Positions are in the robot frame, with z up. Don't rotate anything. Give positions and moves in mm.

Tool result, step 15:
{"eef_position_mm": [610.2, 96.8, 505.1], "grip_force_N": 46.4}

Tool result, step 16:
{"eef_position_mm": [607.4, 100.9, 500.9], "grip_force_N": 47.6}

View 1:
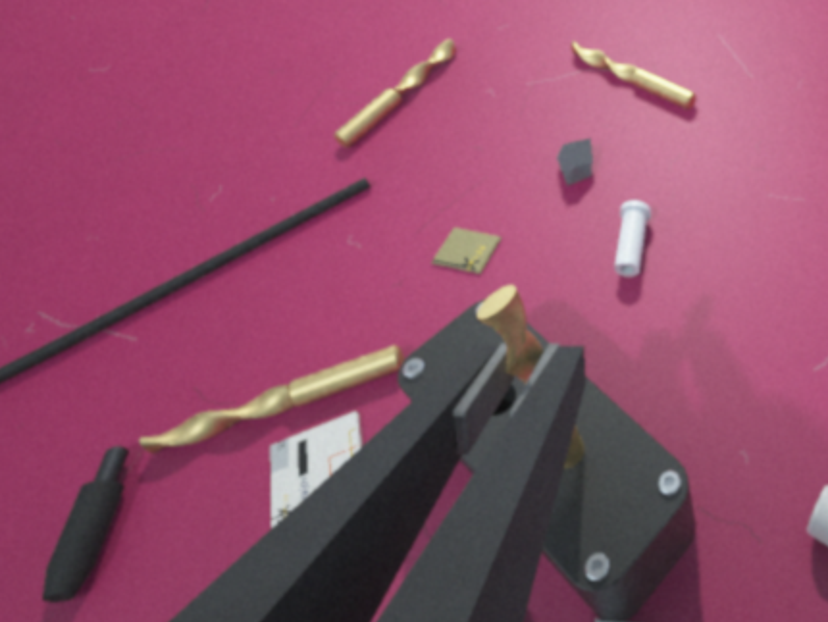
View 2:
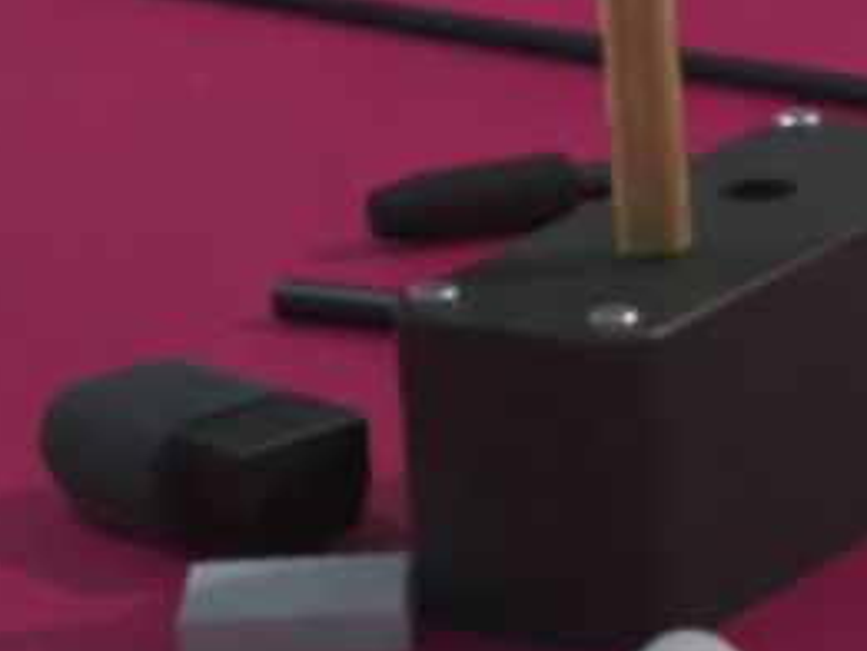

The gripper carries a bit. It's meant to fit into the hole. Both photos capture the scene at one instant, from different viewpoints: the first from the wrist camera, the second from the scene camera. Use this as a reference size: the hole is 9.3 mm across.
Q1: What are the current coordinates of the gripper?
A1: [607.4, 100.9, 500.9]

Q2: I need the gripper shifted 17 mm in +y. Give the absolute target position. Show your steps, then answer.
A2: Now at [607.4, 100.9, 500.9]
Move by [0.0, 17.0, 0.0]
x: 607.4 + 0.0 = 607.4
y: 100.9 + 17.0 = 117.9
z: 500.9 + 0.0 = 500.9
Answer: [607.4, 117.9, 500.9]

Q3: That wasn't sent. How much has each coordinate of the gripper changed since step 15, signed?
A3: [-2.8, 4.1, -4.2]

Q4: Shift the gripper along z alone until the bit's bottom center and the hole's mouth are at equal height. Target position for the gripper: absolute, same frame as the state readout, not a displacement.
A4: [607.4, 100.9, 500.8]
